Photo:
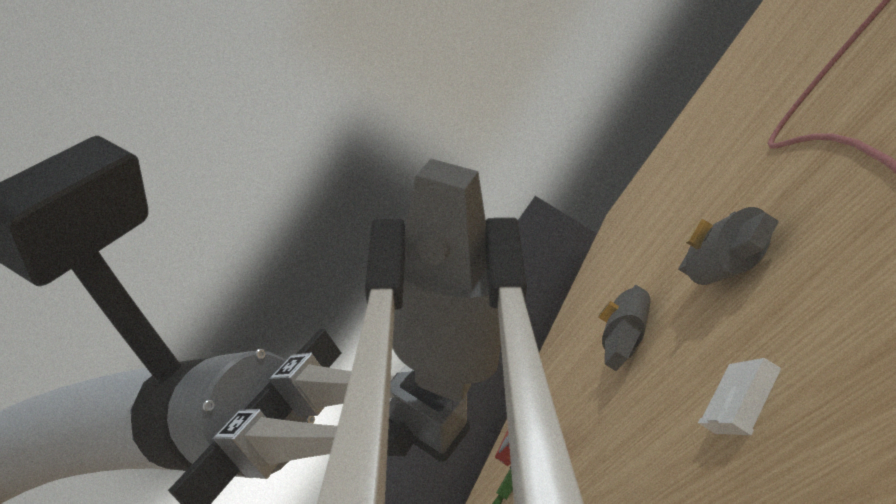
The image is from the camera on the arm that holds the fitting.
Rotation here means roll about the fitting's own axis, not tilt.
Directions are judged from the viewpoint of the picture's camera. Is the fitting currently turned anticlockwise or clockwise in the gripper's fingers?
Clockwise
